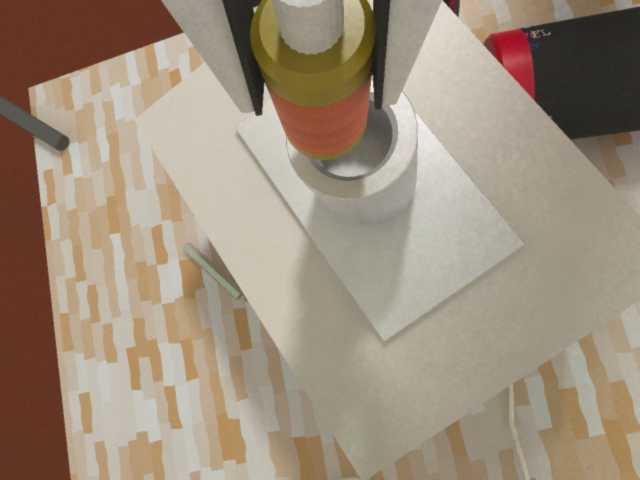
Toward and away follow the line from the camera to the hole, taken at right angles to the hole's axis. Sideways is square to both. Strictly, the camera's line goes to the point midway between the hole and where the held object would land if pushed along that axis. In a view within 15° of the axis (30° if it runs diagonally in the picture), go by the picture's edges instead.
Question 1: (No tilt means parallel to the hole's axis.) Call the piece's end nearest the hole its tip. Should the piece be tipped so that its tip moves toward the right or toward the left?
Its tip should move toward the right.
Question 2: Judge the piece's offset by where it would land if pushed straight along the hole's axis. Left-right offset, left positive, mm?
4.7 mm
